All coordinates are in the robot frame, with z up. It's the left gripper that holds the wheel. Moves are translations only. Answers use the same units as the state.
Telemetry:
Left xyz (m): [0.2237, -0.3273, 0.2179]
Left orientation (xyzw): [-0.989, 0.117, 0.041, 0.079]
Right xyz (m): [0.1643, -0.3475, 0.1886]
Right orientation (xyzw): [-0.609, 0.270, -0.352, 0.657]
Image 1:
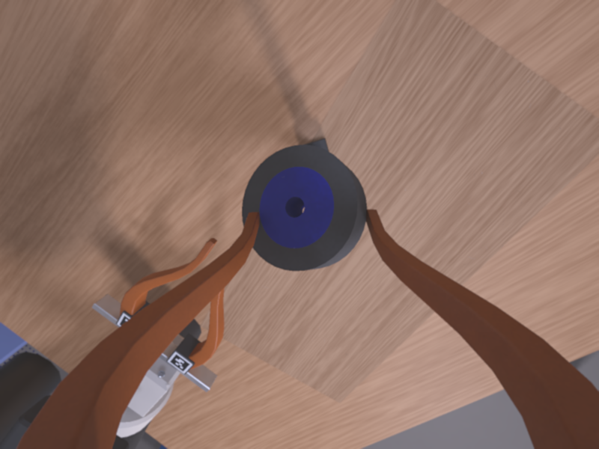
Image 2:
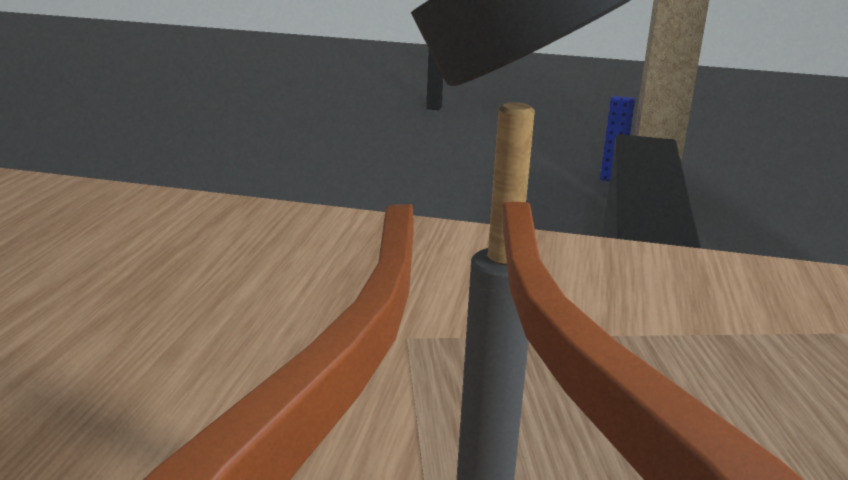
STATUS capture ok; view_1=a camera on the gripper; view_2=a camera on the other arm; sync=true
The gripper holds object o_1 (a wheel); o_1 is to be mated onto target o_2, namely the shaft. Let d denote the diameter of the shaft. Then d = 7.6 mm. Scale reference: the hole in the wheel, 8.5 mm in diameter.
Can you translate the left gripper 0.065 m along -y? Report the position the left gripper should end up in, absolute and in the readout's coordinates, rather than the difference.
[0.2237, -0.3923, 0.2179]
